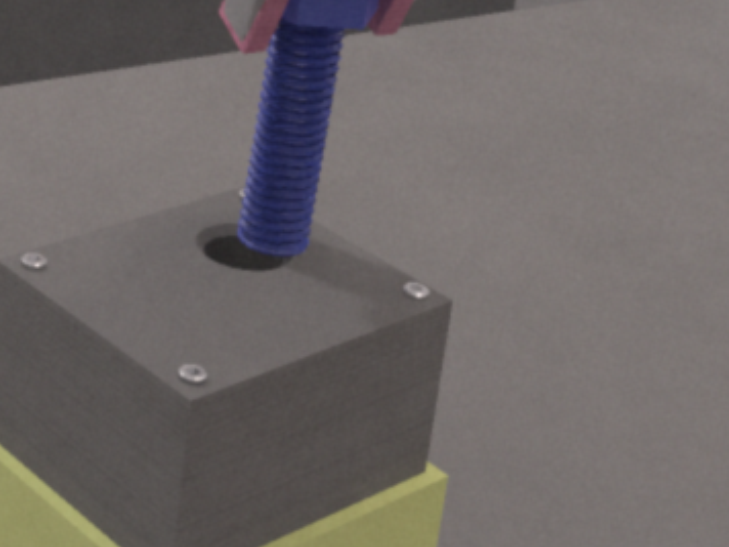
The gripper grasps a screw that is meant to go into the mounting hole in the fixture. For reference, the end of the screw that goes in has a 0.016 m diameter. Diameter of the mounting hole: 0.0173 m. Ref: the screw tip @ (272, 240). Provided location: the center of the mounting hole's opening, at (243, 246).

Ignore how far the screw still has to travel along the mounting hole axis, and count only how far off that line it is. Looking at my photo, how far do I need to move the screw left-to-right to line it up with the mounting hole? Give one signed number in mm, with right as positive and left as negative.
-5.9 mm
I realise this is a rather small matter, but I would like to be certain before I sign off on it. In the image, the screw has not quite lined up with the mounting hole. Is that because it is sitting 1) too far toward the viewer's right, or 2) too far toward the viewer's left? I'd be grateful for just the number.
1
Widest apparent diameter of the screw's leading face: 67 px
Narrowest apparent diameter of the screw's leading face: 29 px
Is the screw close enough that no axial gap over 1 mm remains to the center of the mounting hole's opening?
Yes
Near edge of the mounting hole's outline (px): (241, 265)
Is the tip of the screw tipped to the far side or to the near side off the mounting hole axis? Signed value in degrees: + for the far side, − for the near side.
-1
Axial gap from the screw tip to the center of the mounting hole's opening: 0.5 mm
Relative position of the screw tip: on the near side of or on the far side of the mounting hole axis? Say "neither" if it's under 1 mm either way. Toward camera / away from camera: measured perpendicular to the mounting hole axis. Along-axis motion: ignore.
Far side
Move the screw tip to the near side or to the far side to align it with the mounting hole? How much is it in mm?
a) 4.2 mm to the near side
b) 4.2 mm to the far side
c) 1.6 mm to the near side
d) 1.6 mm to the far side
a
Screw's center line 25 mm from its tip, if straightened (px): (285, 137)
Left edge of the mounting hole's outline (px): (204, 240)
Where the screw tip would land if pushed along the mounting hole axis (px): (271, 242)
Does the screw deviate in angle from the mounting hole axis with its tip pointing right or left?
Left
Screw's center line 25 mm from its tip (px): (289, 137)
